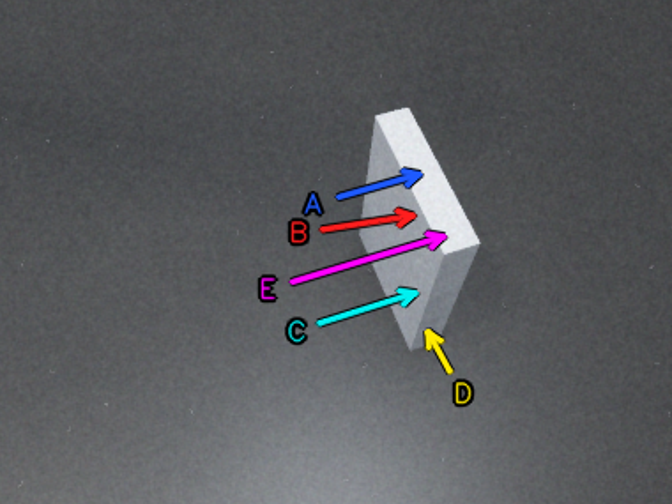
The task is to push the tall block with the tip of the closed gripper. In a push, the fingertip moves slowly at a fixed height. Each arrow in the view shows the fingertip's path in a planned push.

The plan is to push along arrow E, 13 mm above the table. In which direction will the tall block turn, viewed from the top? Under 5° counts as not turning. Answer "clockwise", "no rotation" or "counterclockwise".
clockwise
